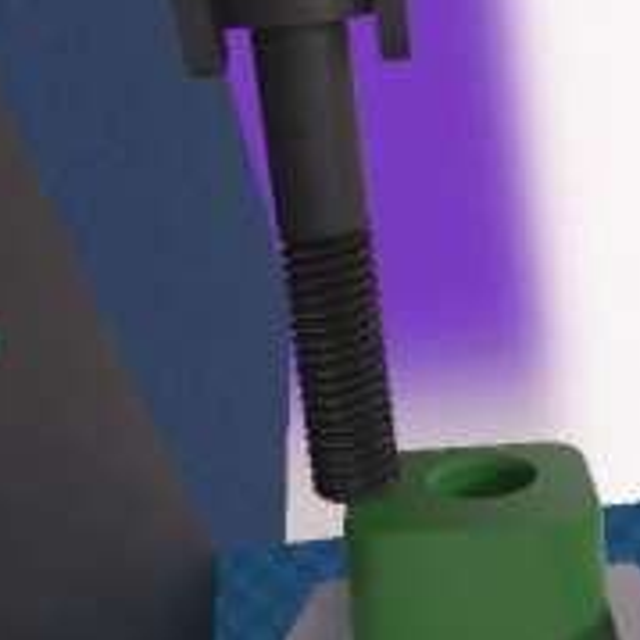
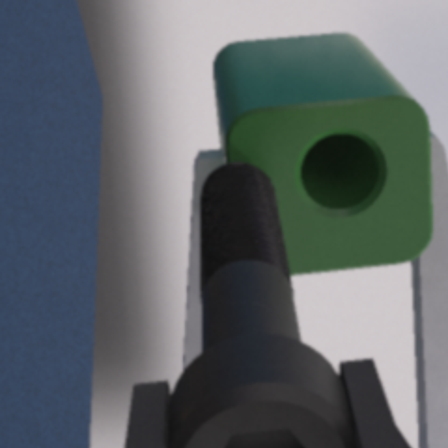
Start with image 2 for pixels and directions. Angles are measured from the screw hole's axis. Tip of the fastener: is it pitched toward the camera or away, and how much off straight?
Toward, 3°

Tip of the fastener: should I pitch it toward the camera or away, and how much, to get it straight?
Away, 3°

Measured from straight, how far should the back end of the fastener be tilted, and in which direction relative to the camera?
3°, toward the camera

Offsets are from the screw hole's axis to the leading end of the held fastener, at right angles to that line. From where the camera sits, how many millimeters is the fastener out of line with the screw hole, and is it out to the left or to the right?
16.5 mm, to the left

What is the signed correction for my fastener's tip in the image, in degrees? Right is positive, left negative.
-2°
